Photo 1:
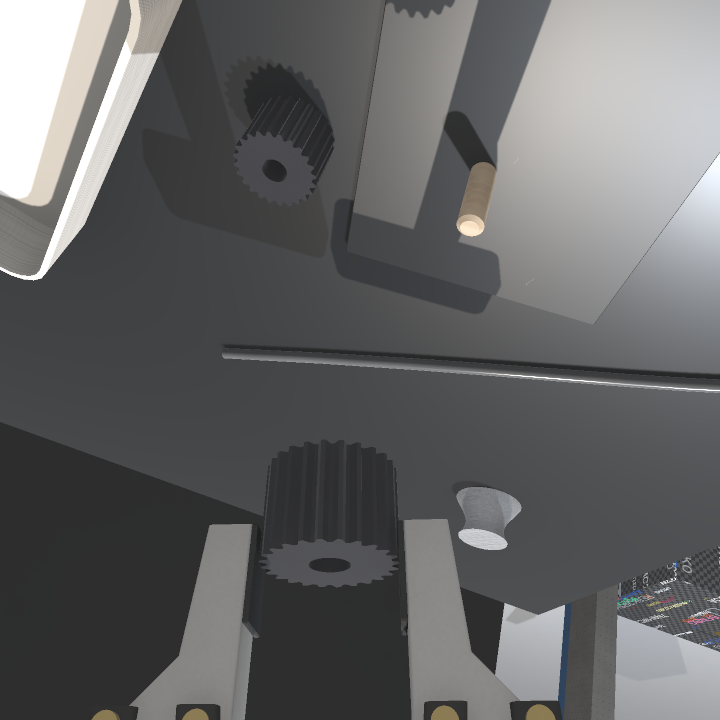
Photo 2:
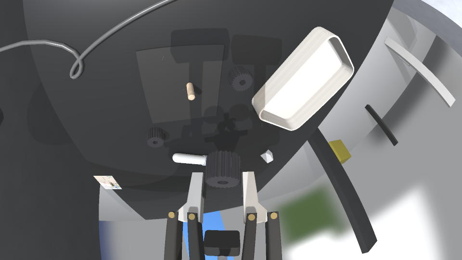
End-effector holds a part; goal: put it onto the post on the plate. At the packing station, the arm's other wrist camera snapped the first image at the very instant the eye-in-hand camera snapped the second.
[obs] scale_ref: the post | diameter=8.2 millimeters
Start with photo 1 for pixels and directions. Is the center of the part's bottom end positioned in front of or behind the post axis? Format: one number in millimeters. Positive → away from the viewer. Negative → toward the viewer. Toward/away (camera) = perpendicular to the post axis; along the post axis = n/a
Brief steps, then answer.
Photo 1: leading end at [332, 471], post at [469, 228]
Photo 2: leading end at [223, 159], post at [191, 98]
Let g be the gap along the axis, d the offset away from photo 1's camera, and s the offset to the right in photo 1
s ≈ -16.0 mm
In photo 1 it looks 57.0 mm out along the axis: 0.66 g + 0.75 d + 0.05 s = 57.0
In photo 2 it looks 52.6 mm out along the axis: 0.63 g - 0.78 d - 0.06 s = 52.6
Solving: g = 84.9 mm, d = 2.4 mm
So: 2.4

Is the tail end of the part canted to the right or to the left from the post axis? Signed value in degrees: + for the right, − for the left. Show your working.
Leading end at [332, 471]
20 mm back along its center line: [329, 562]
If it were straight, that would be at [303, 559]
The difference has a component of 26.3 px to the right
At about 4.97 px/mm, that's 26.3 / 4.97 = 5.3 mm
Its tail end leans asin(5.3 / 20) = 15° that way, so its leading end points to the left
So: 15

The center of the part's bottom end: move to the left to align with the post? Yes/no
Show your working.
Leading end at [332, 471], post at [469, 228]
Gap along the axis ≈ 85.2 mm
Pushed straight on, it lands at [415, 220]
Its miss has a component of 54.3 px to the left
Scale that way ≈ 3.38 px/mm
Offset = 54.3 / 3.38 = 16.1 mm
So: no
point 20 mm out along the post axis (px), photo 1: [457, 276]
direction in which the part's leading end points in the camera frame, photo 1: [0.00, -0.79, 0.61]
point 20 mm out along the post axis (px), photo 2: [193, 109]
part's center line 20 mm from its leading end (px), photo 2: [222, 181]
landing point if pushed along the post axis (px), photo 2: [205, 95]
